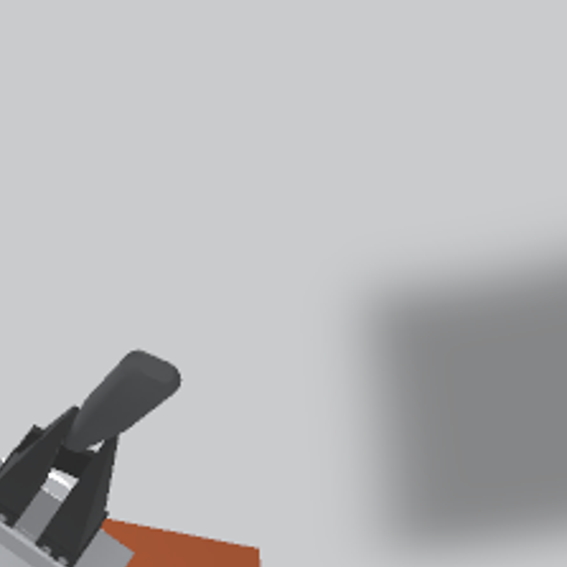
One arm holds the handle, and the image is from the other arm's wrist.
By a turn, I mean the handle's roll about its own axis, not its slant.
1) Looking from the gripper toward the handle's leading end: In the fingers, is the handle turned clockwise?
yes
